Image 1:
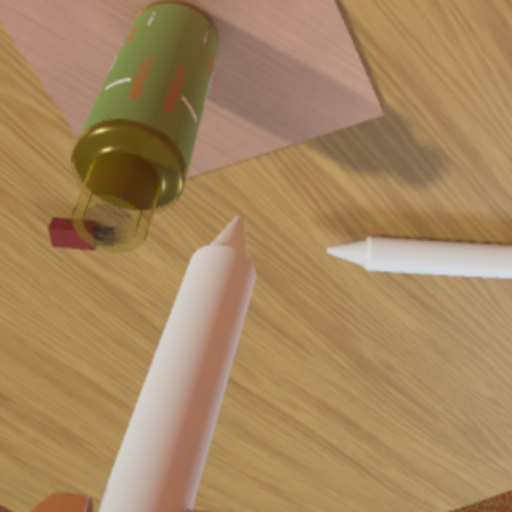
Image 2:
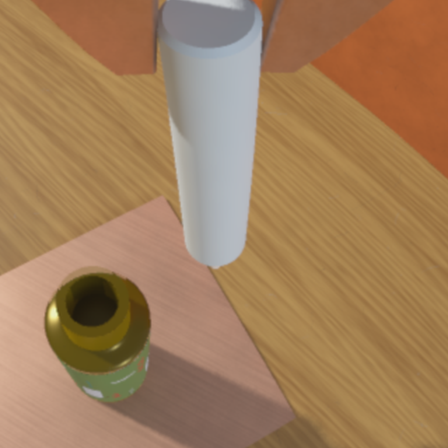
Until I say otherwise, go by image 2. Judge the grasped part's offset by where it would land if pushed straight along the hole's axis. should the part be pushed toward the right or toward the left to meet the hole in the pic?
toward the left
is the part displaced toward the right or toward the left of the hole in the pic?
toward the right
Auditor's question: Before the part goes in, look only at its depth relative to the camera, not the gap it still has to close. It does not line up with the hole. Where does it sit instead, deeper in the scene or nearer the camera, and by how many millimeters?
Deeper in the scene, 11.8 mm
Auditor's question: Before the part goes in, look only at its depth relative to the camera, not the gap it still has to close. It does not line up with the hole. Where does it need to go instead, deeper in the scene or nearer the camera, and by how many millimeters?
Nearer the camera, 11.8 mm
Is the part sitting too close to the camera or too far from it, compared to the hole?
Too far
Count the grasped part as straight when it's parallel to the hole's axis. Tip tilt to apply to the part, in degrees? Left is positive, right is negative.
+7°
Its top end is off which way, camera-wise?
Away from the camera.
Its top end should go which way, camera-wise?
Toward the camera.
